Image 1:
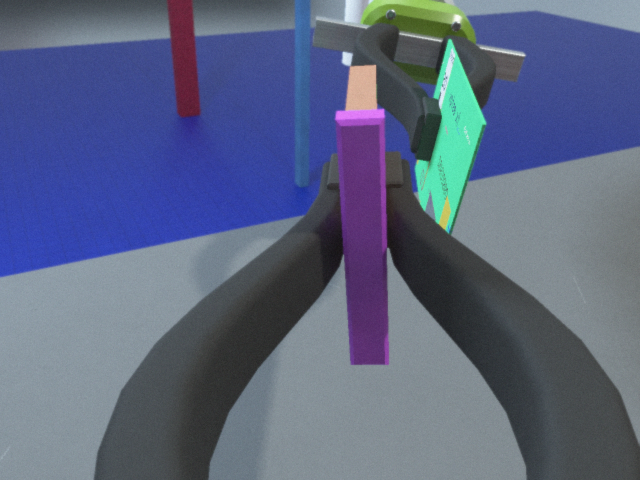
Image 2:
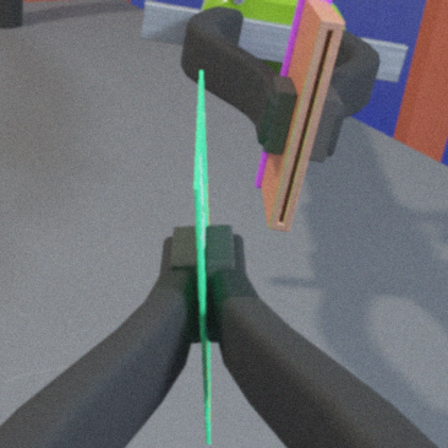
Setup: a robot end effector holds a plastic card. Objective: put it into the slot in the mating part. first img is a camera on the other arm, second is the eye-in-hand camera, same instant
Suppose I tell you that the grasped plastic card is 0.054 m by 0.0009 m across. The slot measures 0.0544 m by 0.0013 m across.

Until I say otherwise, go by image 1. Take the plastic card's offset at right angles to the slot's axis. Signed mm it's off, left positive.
-23.1 mm
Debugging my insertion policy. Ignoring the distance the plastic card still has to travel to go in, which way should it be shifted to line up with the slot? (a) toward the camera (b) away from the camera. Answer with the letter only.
a
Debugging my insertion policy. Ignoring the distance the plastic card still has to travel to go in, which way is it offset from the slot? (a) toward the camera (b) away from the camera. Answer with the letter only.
b
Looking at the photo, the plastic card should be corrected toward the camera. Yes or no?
Yes
